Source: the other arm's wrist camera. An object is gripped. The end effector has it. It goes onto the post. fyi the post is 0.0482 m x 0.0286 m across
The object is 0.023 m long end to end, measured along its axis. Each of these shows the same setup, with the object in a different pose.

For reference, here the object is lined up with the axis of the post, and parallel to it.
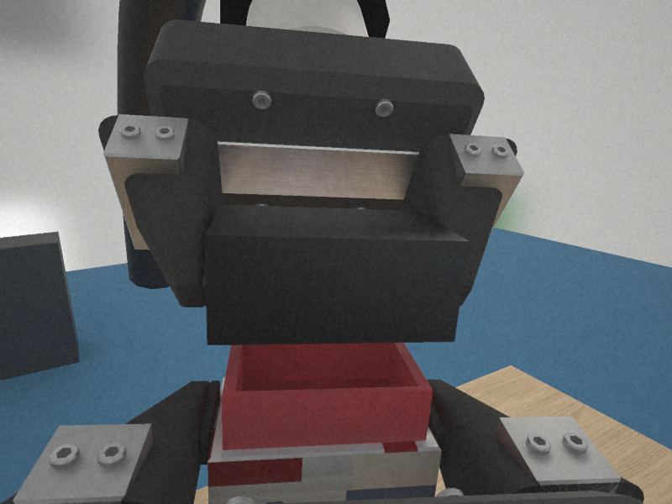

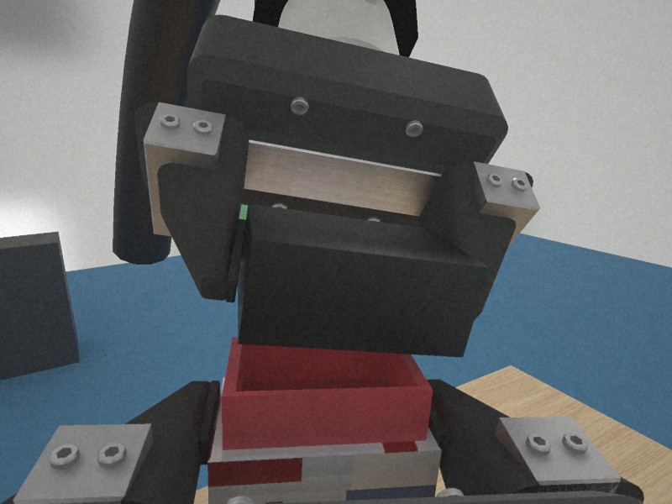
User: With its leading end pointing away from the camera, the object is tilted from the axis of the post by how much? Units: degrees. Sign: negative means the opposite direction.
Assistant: 0.4
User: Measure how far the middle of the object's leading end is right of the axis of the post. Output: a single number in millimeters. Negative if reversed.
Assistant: 4
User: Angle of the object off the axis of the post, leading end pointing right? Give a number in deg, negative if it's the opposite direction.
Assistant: -7.3
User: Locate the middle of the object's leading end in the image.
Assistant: x=341, y=318
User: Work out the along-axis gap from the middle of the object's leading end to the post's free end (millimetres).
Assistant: 10 mm

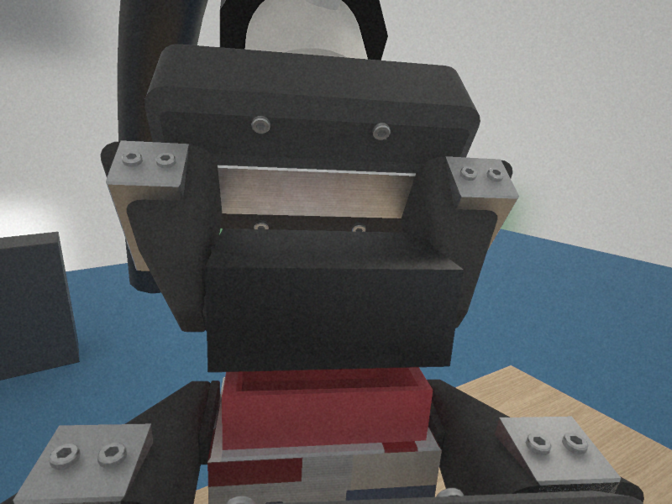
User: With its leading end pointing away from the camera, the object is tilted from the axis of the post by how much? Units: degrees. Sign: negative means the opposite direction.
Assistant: 0.0
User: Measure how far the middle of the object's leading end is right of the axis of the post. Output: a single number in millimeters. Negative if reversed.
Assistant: 0
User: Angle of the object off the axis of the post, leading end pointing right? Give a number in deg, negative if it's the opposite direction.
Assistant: 0.1
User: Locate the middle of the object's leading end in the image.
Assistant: x=324, y=335
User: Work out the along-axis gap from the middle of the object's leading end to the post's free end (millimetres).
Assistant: 7 mm

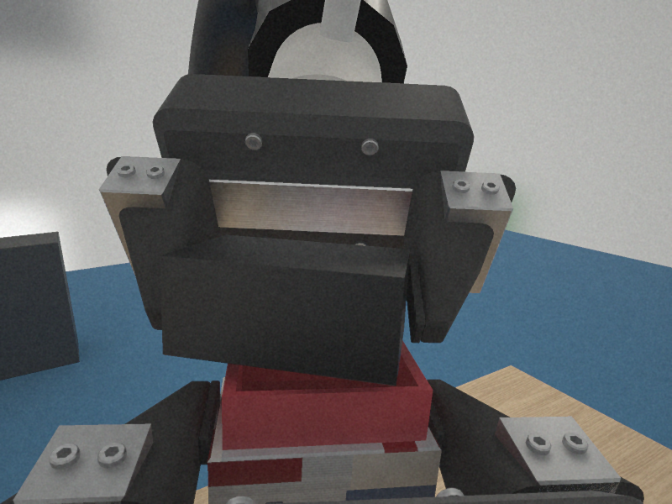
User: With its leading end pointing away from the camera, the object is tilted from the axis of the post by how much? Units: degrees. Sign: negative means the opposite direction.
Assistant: -4.9
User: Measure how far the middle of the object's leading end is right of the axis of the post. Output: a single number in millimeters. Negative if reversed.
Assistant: -7
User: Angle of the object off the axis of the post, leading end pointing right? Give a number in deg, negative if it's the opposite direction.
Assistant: 0.5
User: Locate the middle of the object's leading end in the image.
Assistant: x=295, y=341
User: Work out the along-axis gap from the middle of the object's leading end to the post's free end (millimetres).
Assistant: 5 mm

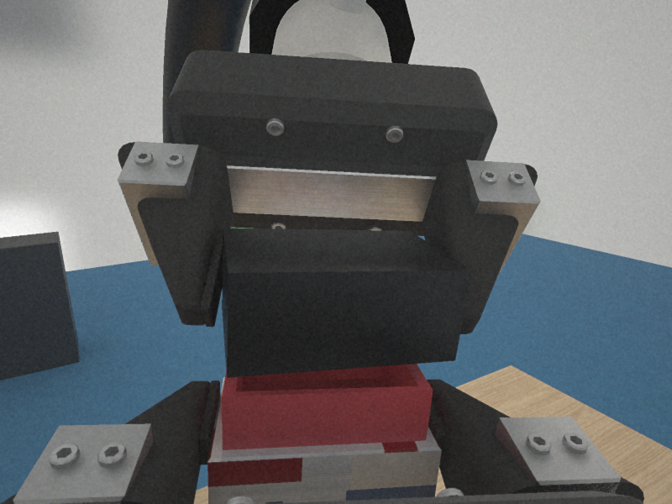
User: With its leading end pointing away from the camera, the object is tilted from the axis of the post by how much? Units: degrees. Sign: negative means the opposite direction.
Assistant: 1.4
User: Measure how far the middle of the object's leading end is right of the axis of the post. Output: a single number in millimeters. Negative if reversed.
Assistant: 1
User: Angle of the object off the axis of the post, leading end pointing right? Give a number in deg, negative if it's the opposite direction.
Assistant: -1.6
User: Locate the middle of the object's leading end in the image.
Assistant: x=330, y=333
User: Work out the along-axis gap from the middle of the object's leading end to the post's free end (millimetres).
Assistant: 7 mm

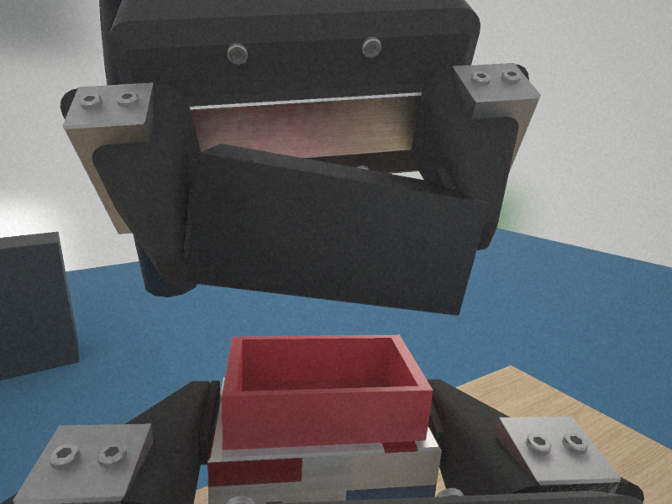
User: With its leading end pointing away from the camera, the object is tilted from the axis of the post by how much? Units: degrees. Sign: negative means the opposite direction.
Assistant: -0.7
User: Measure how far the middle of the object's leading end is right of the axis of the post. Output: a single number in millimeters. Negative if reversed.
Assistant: -2
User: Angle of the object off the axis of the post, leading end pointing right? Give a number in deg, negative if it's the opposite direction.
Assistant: -7.2
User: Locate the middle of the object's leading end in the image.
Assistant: x=320, y=272
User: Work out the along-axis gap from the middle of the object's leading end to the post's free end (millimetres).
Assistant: 26 mm

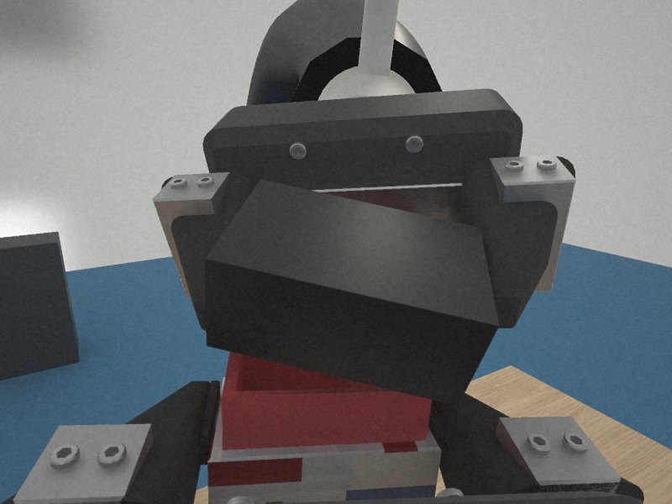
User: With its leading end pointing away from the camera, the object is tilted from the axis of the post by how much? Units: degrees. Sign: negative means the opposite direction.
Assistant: 19.7
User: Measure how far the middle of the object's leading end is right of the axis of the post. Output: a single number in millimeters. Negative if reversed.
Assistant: 4
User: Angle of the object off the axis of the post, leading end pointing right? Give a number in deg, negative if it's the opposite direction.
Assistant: -6.3
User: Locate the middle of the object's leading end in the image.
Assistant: x=342, y=321
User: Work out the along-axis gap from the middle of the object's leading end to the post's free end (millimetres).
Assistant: 14 mm

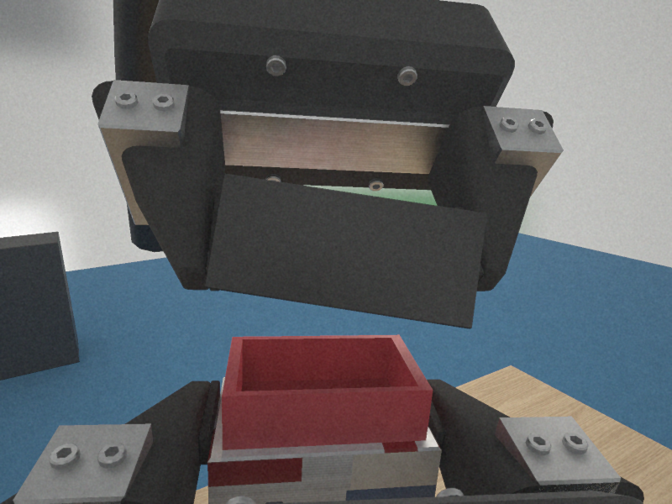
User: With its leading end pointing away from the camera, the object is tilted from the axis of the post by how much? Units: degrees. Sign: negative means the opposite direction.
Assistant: -19.5
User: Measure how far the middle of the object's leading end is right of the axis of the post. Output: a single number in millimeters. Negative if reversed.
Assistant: 3
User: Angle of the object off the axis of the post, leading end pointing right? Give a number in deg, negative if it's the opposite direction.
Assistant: -5.4
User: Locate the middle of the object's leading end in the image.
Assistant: x=337, y=304
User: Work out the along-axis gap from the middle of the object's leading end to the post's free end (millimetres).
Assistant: 18 mm
